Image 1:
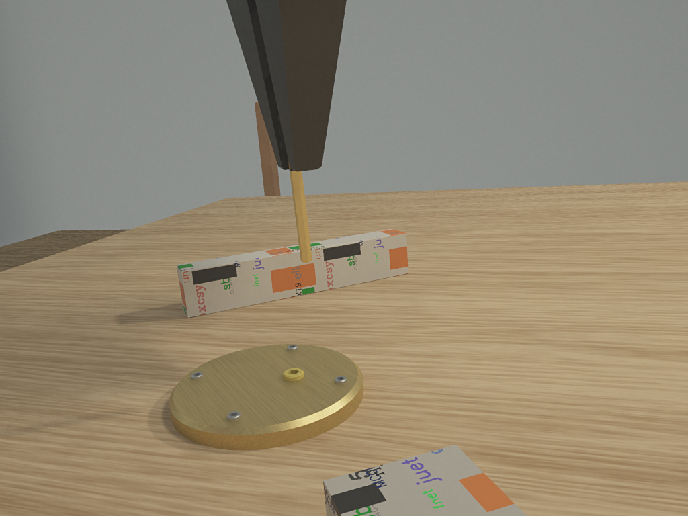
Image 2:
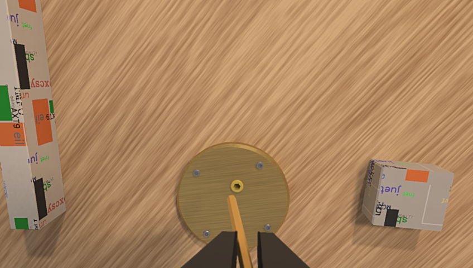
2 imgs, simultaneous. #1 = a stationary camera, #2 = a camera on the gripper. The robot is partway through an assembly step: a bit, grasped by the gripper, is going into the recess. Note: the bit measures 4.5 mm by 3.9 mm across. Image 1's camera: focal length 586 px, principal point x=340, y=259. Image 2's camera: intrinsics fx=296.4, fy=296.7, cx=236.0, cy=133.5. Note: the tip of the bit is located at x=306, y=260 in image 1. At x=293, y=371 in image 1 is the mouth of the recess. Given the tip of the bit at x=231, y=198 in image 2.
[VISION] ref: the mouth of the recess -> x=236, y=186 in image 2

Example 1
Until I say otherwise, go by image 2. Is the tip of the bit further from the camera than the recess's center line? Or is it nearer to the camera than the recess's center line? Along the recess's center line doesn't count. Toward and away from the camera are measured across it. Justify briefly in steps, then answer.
Image 2: tip at x=231, y=198, recess at x=236, y=186
Image 1: tip at x=306, y=260, recess at x=293, y=371
Let g be the gap along the axis, d the offset away from image 2's camera, and s the offset to the right in image 2
s ≈ -2.3 mm
In image 2 it looks 6.1 mm out along the axis: 0.36 g + 0.93 d + 0.02 s = 6.1
In image 1 it looks 41.0 mm out along the axis: 0.91 g - 0.06 d - 0.41 s = 41.0
Solving: g = 43.3 mm, d = -10.2 mm
=> Nearer

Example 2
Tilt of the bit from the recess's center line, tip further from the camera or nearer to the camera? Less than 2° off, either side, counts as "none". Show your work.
Tip at x=231, y=198
30 mm back along its center line: x=239, y=234
If it were straight, that would be at x=226, y=229
The difference has a component of 4.3 px further from the camera
At about 2.32 px/mm, that's 4.3 / 2.32 = 1.9 mm
Its rear end leans asin(1.9 / 30) = 4° that way, so its tip points nearer to the camera
=> Nearer

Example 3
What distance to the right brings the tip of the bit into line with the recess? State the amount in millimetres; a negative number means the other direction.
2.3

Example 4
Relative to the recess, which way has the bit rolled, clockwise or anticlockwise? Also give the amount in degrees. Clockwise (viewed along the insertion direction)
Can't tell exactly from this view: somewhere between 23° clockwise and 11° anticlockwise. A closer look or another angle would help.

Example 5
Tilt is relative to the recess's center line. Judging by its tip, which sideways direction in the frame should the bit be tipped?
Right
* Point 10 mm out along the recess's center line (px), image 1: x=290, y=348
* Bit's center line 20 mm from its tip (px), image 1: x=300, y=211
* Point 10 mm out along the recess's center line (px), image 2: x=236, y=192
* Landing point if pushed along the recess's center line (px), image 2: x=235, y=171
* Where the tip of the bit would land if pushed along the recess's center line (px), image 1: x=316, y=364
